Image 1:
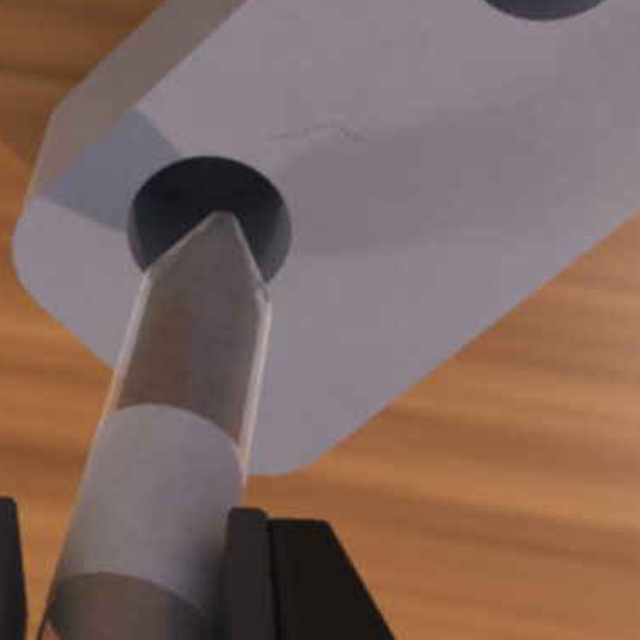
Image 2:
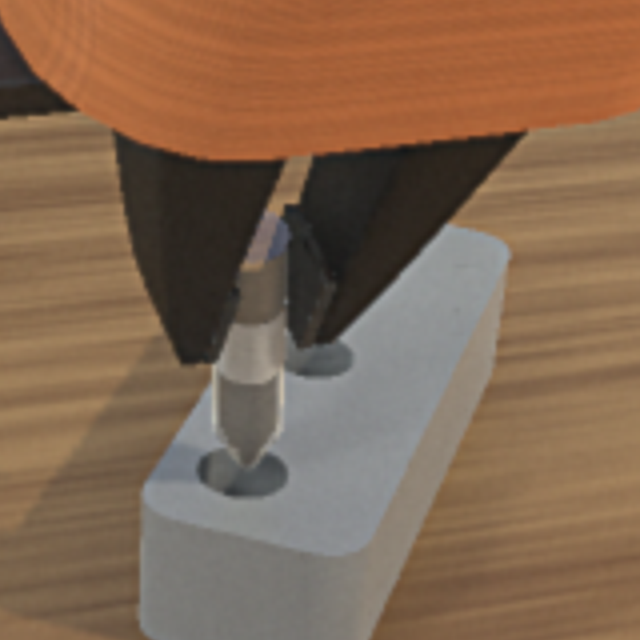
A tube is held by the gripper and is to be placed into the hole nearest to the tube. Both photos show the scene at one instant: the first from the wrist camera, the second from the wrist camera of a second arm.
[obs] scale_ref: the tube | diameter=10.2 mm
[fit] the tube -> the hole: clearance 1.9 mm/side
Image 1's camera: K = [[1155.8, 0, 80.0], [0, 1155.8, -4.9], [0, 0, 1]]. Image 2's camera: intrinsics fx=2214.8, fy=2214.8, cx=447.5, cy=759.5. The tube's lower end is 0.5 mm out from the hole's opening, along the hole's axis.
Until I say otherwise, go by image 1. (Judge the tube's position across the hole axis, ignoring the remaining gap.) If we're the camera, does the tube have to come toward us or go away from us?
away from us
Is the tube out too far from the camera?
No
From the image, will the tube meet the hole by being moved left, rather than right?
Yes
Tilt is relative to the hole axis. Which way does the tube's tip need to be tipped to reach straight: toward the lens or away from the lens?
Away from the lens, by 13.7°.
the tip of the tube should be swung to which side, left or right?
left
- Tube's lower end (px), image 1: (223, 222)
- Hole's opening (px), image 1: (208, 231)
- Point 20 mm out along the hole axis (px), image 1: (212, 370)
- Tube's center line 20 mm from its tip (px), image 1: (179, 412)
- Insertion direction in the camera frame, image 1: [0.09, -0.28, 0.96]
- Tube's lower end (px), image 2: (246, 463)
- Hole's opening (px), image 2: (242, 472)
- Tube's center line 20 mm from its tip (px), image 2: (248, 374)
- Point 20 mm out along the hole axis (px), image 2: (250, 356)
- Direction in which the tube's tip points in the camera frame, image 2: [-0.09, 0.52, 0.85]
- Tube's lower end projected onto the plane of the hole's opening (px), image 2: (246, 466)
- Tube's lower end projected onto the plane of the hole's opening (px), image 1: (222, 219)
